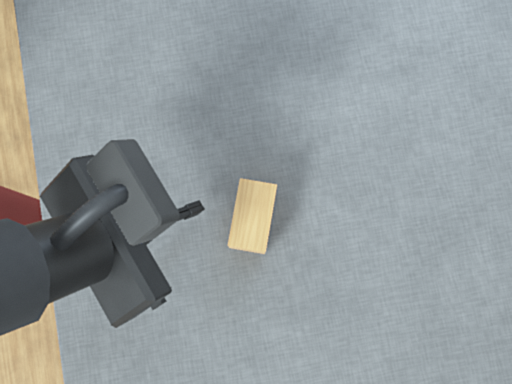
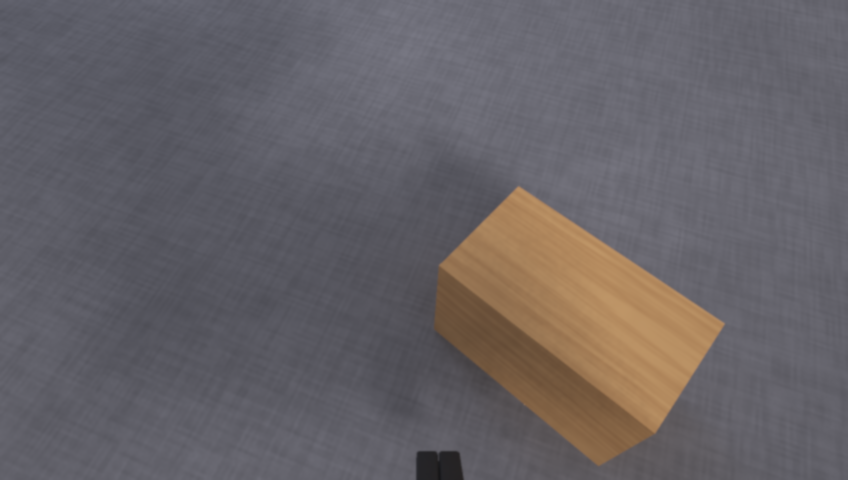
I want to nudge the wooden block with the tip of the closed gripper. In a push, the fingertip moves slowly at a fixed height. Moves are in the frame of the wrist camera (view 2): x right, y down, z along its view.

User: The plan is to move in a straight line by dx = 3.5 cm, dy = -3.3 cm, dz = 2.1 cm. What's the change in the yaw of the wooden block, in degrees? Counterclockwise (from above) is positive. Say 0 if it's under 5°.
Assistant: 0

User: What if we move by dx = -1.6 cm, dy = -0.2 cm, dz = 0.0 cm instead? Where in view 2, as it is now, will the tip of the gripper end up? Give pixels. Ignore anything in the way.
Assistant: (375, 468)

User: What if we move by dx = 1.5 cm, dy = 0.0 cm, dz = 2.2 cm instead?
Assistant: (487, 442)
